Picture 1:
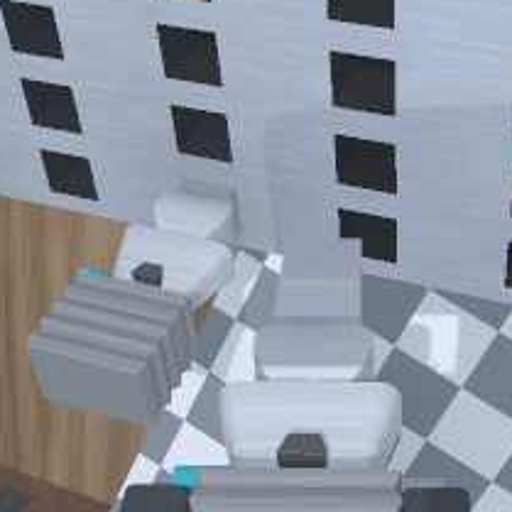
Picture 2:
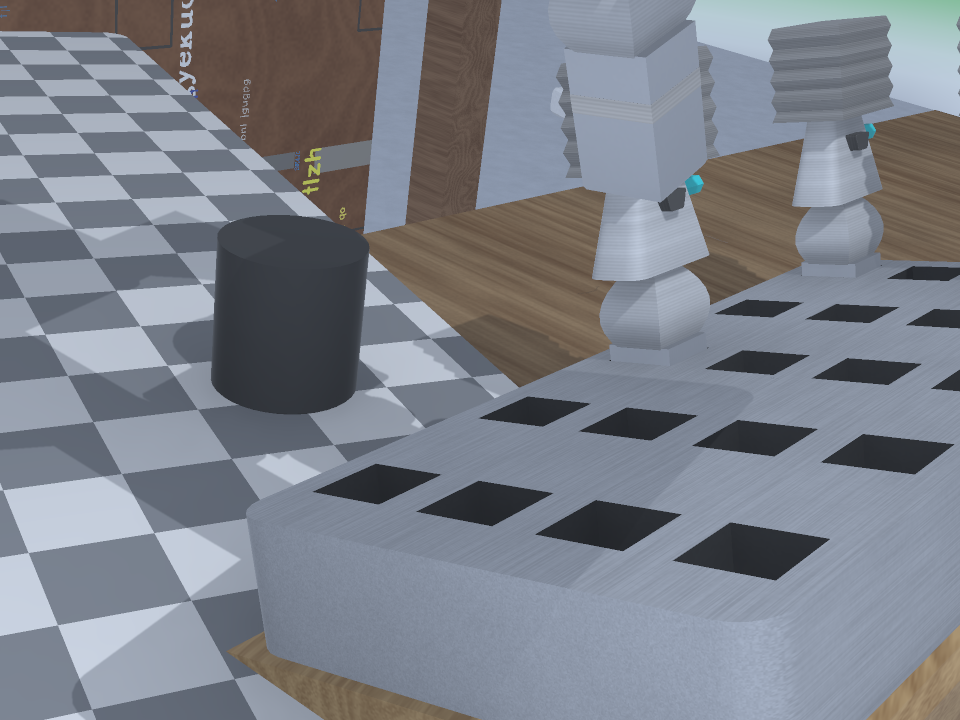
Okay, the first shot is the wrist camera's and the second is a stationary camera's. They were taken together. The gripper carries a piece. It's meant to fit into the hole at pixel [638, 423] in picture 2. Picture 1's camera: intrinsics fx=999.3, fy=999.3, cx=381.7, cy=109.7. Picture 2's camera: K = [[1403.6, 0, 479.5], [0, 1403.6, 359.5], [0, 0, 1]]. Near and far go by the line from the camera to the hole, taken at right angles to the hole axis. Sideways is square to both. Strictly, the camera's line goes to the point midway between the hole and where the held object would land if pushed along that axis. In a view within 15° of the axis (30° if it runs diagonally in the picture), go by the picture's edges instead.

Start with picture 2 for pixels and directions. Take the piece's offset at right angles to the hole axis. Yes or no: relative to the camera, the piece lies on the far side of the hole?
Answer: No
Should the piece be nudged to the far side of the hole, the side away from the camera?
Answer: Yes
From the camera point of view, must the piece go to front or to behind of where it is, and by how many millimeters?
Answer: To behind, 10.0 mm
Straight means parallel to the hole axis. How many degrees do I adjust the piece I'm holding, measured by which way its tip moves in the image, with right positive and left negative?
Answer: -2°
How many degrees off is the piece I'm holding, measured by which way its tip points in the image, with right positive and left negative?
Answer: 2°
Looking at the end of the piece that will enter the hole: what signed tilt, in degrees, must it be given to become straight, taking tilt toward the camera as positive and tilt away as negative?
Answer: 19°
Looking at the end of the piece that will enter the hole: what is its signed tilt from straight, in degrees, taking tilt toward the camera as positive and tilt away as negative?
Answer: -19°
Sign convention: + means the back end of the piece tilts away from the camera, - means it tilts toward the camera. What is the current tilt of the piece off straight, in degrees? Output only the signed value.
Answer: -19
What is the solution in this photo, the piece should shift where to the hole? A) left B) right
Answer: A
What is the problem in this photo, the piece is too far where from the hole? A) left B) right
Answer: B
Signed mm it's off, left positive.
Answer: -4.2 mm
